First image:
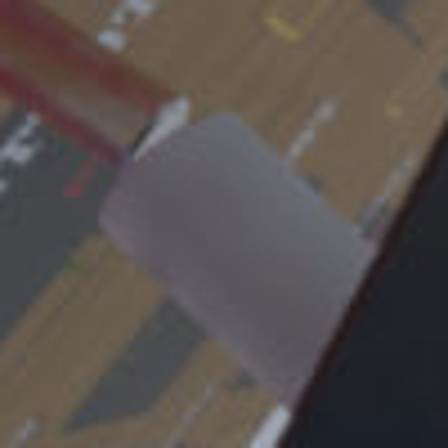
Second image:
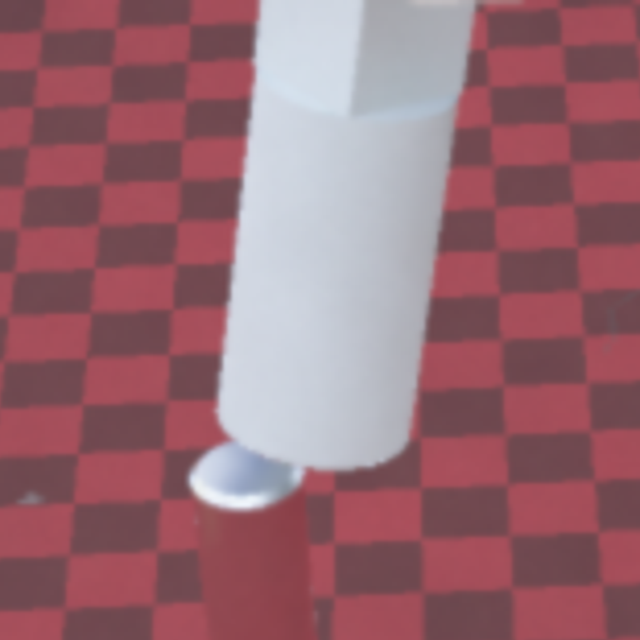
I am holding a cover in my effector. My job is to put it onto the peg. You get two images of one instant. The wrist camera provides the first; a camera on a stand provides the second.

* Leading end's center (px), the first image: (169, 169)
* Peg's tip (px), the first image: (159, 139)
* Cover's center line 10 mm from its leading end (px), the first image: (257, 255)
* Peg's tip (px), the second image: (246, 468)
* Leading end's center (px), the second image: (313, 425)
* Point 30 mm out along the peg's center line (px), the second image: (208, 74)
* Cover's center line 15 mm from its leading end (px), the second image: (339, 221)
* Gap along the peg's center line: 3 mm
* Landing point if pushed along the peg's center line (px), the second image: (316, 465)
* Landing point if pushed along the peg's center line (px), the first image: (134, 146)
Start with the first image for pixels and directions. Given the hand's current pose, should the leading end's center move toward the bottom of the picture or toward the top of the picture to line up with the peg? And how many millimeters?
2 mm up
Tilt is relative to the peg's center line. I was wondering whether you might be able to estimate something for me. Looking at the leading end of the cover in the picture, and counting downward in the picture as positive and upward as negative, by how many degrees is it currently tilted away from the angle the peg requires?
-10°
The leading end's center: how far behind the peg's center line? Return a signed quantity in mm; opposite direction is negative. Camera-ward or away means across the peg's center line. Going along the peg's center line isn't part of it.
-5
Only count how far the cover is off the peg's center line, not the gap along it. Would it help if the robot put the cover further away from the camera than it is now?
Yes
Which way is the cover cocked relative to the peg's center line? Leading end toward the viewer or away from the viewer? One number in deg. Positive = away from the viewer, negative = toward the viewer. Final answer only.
8
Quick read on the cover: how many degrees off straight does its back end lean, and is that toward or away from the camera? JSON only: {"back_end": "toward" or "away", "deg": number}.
{"back_end": "toward", "deg": 8}
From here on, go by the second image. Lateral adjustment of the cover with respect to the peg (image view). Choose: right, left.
Left
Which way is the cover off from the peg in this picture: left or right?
right
